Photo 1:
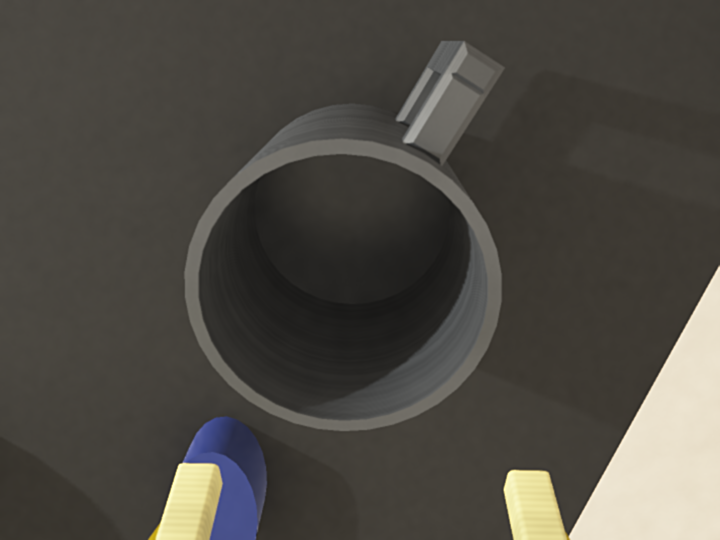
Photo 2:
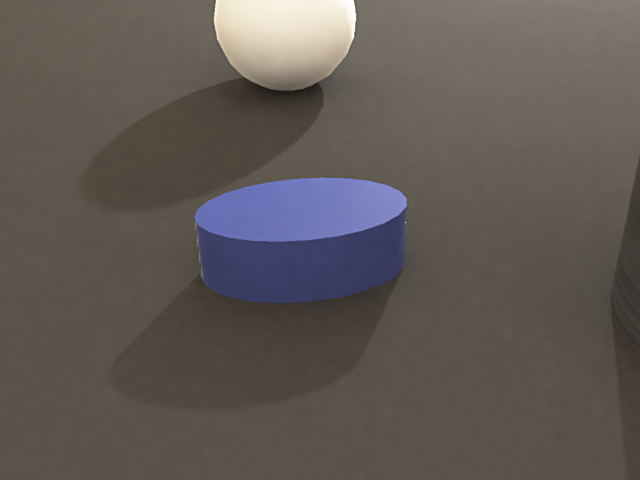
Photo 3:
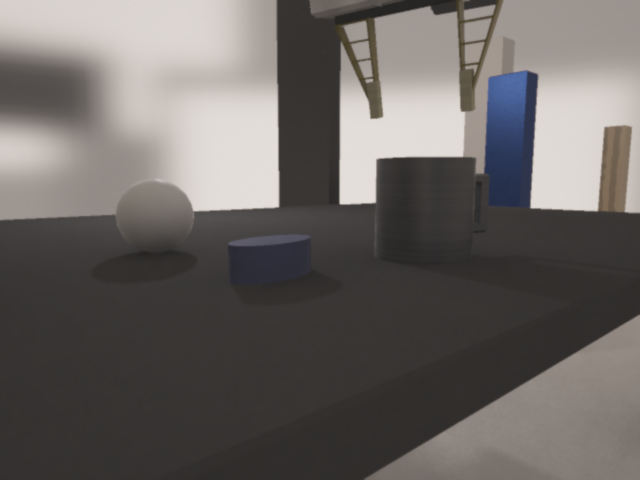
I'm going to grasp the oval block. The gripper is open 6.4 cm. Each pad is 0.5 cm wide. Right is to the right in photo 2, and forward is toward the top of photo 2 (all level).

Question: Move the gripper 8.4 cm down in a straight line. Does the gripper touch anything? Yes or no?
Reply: Yes
